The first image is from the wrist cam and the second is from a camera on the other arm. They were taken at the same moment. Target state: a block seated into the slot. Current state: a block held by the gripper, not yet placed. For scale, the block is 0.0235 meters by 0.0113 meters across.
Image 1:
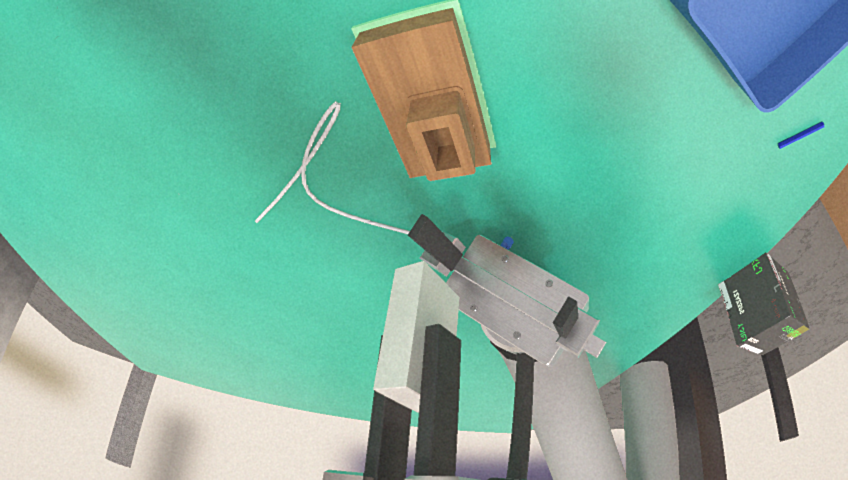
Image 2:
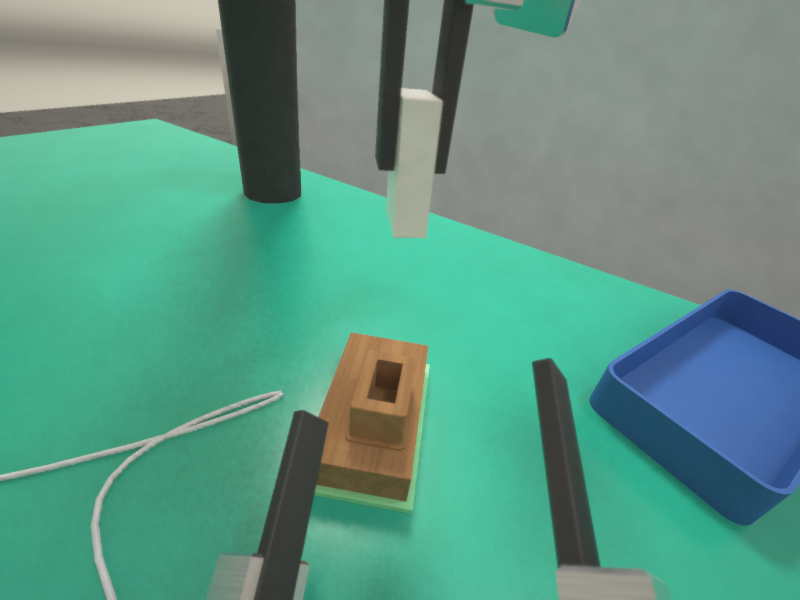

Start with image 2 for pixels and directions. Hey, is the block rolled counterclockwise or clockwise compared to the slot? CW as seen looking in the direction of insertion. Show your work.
Across its leading end, its midline runs from (389, 224) to (419, 224)
Matched to the slot, that would run from (389, 222) to (420, 226)
So it's rolled about 16° counterclockwise
Answer: Counterclockwise

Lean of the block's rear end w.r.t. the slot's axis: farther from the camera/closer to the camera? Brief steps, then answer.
Leading end at (404, 224)
30 mm back along its center line: (412, 136)
If it were straight, that would be at (414, 137)
The difference has a component of 0.7 px farther from the camera
At about 0.77 px/mm, that's 0.7 / 0.77 = 0.9 mm
Its rear end leans asin(0.9 / 30) = 2° that way, so its leading end points closer to the camera
Answer: Farther

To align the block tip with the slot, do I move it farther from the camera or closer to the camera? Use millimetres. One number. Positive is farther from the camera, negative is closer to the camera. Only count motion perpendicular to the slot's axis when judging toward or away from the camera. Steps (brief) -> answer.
Image 2: leading end at (404, 224), slot at (385, 380)
Image 1: leading end at (428, 283), slot at (442, 150)
Let g be the gap along the axis, d the offset away from image 2's camera, and s the offset to the right in image 2
s ≈ 0.4 mm
In image 2 it looks 55.6 mm out along the axis: 0.68 g + 0.74 d = 55.6
In image 1 it looks 45.0 mm out along the axis: 0.63 g - 0.71 d - 0.31 s = 45.0
Solving: g = 76.8 mm, d = 4.6 mm
Answer: -4.6

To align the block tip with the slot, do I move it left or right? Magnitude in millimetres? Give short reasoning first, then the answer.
Leading end at (404, 224), slot at (385, 380)
Gap along the axis ≈ 77.0 mm
Pushed straight in, it lands at (387, 373)
Its miss has a component of 0.9 px right
Scale that way ≈ 2.12 px/mm
Offset = 0.9 / 2.12 = 0.4 mm
Answer: Left, 0.4 mm
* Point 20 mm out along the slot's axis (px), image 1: (440, 178)
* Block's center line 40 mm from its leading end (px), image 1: (414, 394)
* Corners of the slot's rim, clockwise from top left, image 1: (421, 132), (448, 126), (461, 167), (436, 171)
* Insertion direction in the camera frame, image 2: [-0.11, 0.80, 0.58]
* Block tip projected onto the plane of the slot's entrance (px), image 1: (439, 142)
